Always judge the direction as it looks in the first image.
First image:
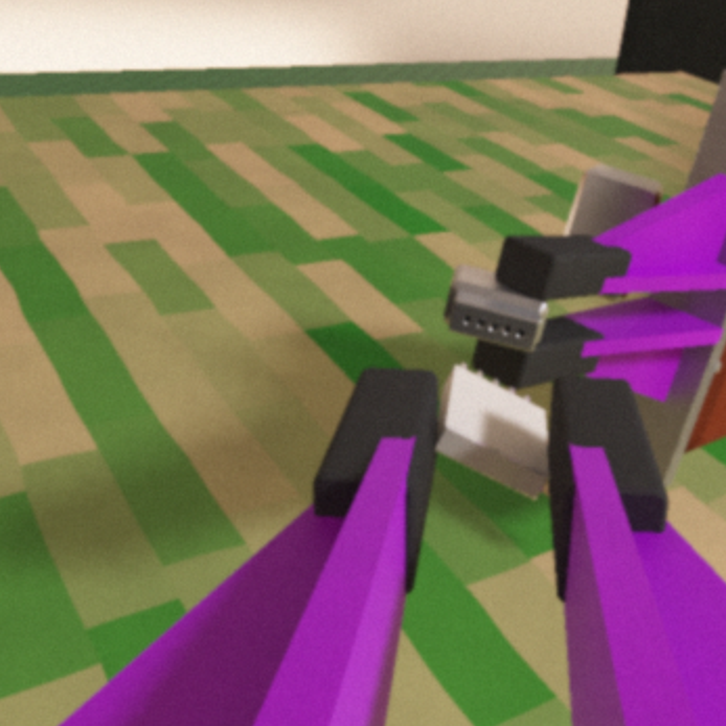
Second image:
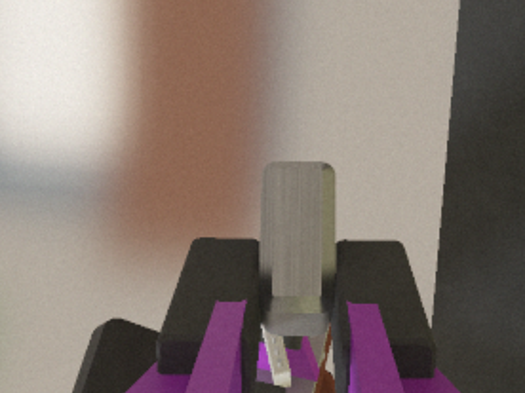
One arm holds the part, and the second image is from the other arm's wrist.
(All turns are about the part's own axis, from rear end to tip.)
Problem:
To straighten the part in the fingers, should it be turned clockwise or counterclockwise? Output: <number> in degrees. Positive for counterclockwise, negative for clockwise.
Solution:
26
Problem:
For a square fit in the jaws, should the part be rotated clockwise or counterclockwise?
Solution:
counterclockwise
